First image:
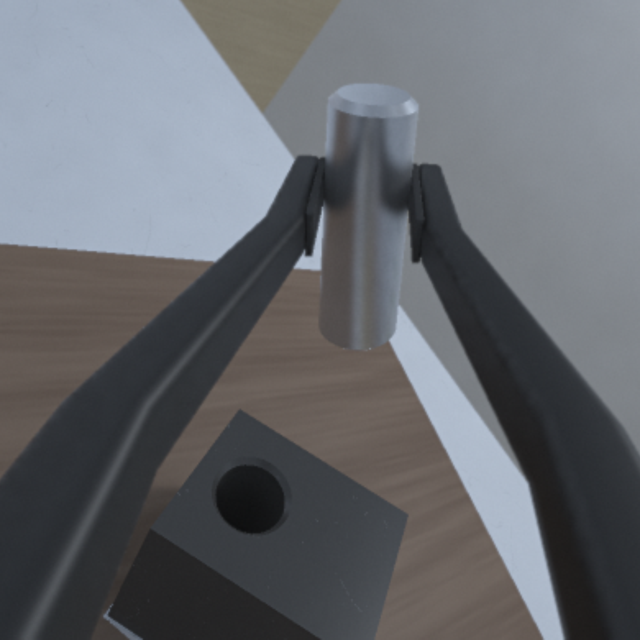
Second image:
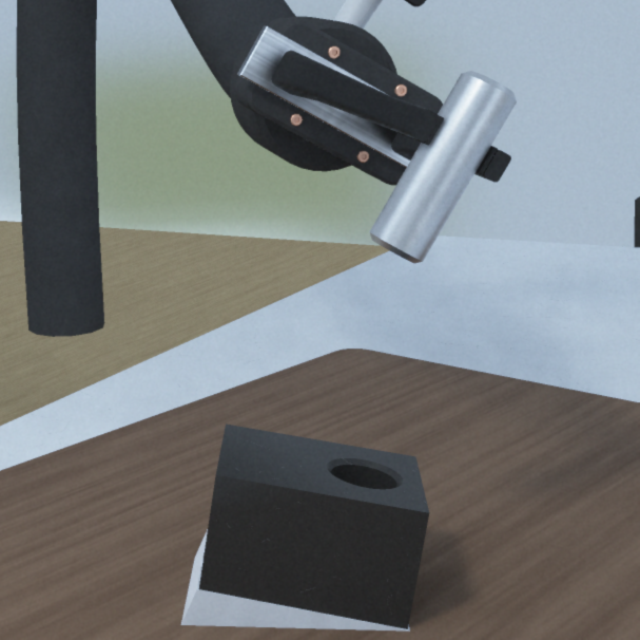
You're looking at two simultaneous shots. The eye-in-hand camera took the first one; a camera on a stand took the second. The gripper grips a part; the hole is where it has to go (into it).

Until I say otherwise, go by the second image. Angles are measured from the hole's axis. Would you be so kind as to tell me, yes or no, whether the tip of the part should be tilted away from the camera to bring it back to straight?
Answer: Yes
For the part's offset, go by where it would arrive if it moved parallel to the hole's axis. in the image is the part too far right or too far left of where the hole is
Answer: too far left
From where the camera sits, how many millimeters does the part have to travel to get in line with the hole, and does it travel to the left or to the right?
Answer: 3.3 mm, to the right
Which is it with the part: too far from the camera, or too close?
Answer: Too far from the camera, 6.7 mm.
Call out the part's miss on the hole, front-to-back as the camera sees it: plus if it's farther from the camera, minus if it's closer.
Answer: +6.7 mm
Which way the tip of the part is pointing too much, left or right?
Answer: It points too much to the left.
